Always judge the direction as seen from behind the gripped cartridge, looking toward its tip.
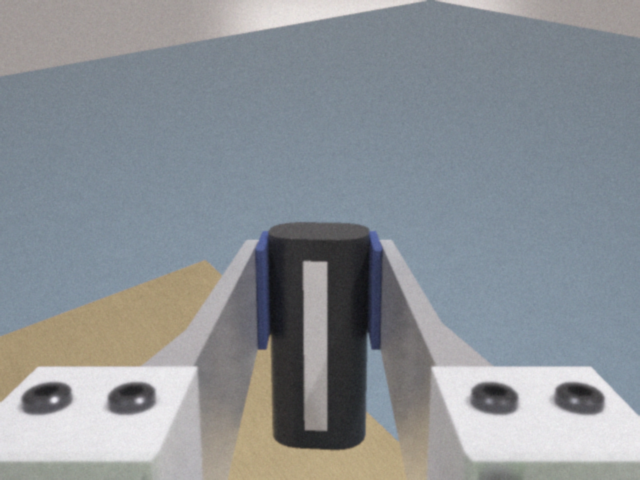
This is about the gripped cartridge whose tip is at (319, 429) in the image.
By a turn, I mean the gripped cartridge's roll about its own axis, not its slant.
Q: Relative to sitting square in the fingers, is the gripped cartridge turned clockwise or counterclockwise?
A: clockwise

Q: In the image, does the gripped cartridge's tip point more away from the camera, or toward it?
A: away

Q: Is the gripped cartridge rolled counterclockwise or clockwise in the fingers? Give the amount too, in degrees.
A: clockwise, 5°
